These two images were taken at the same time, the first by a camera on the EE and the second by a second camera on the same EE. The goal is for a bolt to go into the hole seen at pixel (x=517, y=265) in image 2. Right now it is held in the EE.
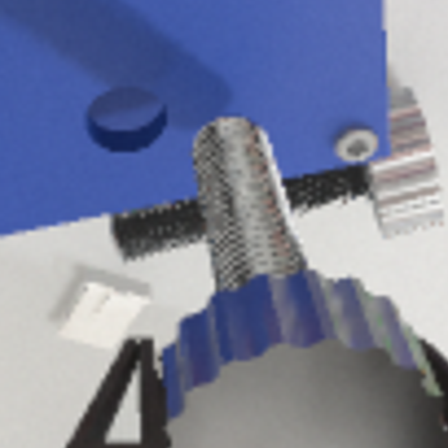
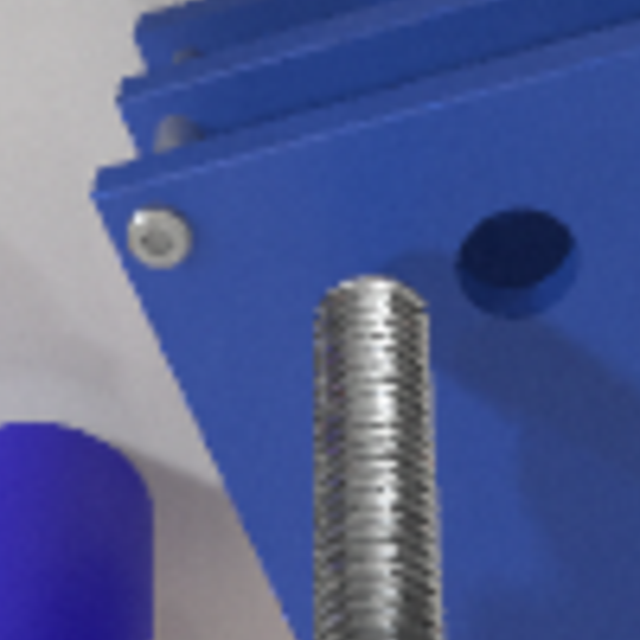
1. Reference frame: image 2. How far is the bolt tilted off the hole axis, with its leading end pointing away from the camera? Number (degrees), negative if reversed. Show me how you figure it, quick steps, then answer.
Leading end at x=371, y=317
30 mm back along its center line: x=376, y=549
If it were straight, that would be at x=369, y=507
The difference has a component of 46.5 px farther from the camera
At about 8.37 px/mm, that's 46.5 / 8.37 = 5.6 mm
Its tail end leans asin(5.6 / 30) = 11° that way, so its leading end points closer to the camera
Final answer: -11

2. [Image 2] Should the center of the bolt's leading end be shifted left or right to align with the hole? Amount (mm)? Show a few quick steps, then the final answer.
Leading end at x=371, y=317, hole at x=517, y=265
Gap along the axis ≈ 8.3 mm
Pushed straight in, it lands at x=371, y=273
Its miss has a component of 146.0 px left
Scale that way ≈ 9.39 px/mm
Offset = 146.0 / 9.39 = 15.5 mm
Final answer: 15.5 mm right

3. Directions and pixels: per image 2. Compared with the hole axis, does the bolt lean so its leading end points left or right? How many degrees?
0 deg
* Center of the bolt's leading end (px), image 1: x=229, y=148
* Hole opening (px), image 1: x=125, y=120
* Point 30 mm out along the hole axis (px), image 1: x=135, y=249
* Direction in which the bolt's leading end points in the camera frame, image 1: [0.02, -0.61, 0.79]
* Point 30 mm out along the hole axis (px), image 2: x=537, y=440
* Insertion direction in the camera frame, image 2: [0.00, -0.74, 0.67]
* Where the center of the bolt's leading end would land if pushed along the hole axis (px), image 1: x=223, y=116
